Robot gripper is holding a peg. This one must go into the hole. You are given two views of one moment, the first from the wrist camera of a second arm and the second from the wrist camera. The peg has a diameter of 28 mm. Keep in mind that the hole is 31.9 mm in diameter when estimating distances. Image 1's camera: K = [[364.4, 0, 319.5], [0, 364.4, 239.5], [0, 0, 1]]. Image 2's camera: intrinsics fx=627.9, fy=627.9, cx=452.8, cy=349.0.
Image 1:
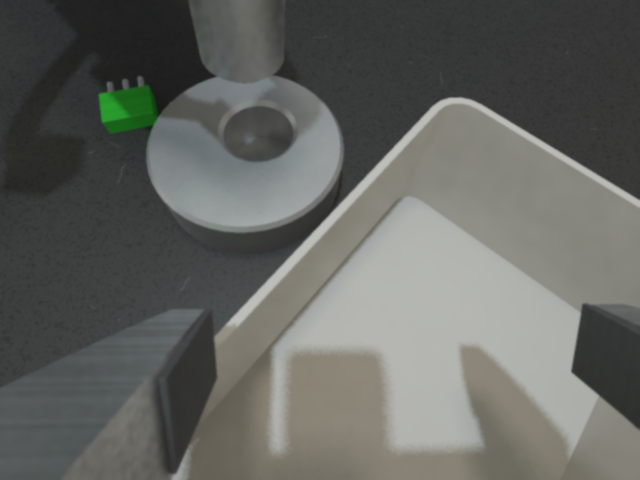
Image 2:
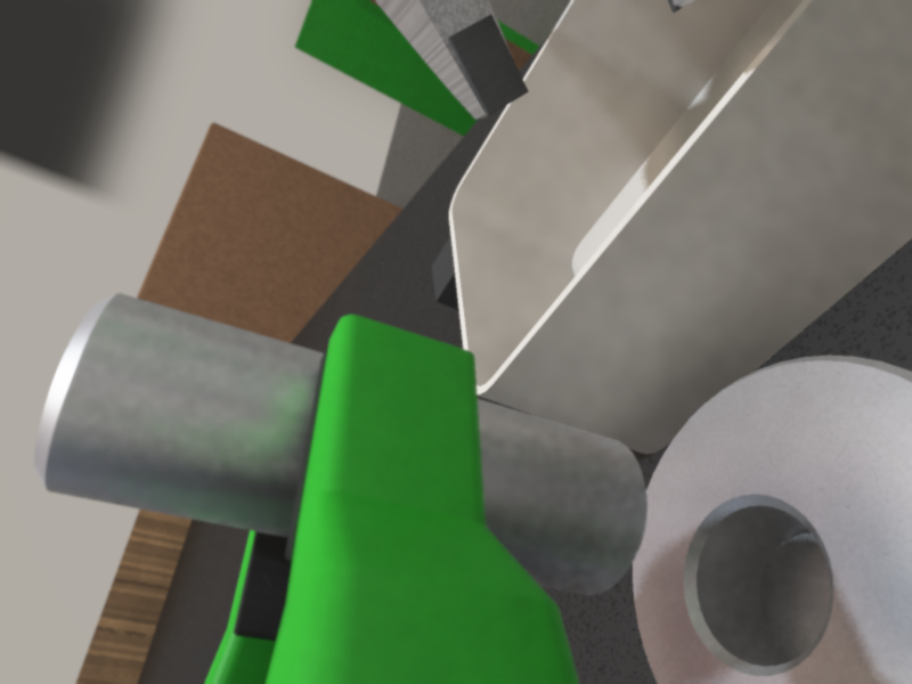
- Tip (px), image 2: (603, 515)
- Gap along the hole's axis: 41.4 mm
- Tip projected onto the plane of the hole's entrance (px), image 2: (758, 561)
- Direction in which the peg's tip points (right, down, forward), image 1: [-0.10, 0.44, 0.89]

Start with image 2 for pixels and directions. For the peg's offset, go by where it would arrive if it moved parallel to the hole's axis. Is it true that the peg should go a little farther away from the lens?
Yes

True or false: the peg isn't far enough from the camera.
True
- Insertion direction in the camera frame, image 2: [0.87, 0.33, 0.37]
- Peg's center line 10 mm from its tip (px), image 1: (240, 31)
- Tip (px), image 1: (243, 58)

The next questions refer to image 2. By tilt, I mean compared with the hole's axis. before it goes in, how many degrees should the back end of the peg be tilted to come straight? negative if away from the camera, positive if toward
+3°

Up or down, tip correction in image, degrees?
Down 2°

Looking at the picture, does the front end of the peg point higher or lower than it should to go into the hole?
higher

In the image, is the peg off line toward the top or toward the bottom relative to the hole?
Toward the top

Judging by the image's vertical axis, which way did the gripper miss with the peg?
Up
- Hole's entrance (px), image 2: (749, 580)
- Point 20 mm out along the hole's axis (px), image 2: (679, 560)
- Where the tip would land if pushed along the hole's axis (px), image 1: (256, 137)
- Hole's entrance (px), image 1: (258, 129)
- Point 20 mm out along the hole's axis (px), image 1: (253, 96)

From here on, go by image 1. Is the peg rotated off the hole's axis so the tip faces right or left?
Left
